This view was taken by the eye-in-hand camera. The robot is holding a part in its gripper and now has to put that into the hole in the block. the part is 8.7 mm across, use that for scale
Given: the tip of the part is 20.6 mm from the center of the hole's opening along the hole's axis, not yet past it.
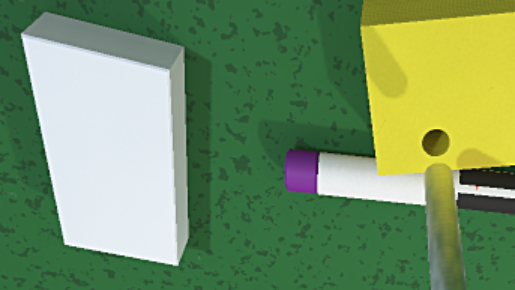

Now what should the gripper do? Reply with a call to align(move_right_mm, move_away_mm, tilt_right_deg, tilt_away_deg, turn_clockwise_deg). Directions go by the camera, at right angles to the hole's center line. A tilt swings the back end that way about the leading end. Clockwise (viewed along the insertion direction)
align(0.1, 0.0, 0, 0, 0)
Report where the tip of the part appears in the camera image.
(438, 176)
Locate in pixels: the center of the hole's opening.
(436, 143)
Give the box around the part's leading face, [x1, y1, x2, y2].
[423, 162, 452, 189]
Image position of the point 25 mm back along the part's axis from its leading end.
(442, 224)
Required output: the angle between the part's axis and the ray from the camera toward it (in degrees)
29
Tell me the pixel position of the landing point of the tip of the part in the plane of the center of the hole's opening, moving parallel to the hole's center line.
(435, 143)
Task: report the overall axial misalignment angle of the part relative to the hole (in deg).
0
